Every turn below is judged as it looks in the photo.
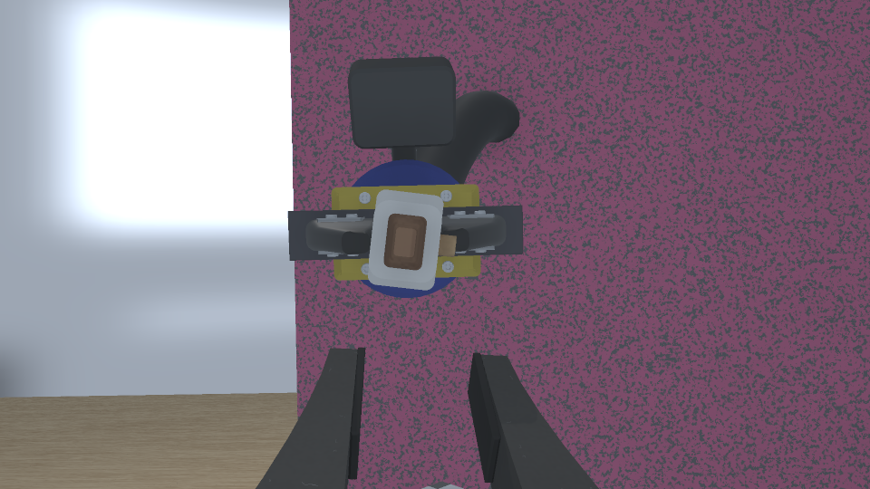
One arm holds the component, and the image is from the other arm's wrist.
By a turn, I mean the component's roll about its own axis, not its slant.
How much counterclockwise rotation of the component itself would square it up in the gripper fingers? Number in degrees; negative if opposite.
8
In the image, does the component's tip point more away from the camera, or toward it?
Toward
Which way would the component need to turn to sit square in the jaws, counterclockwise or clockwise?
Counterclockwise
